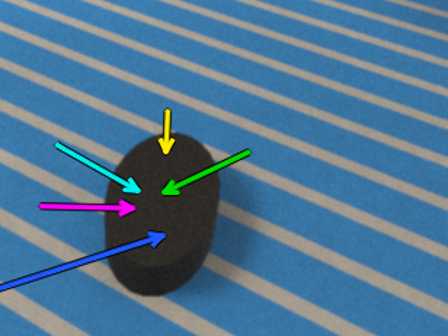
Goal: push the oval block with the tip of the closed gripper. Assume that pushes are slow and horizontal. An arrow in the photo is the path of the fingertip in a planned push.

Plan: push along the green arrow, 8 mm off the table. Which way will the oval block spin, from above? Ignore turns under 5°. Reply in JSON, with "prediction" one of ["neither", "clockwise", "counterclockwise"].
{"prediction": "counterclockwise"}
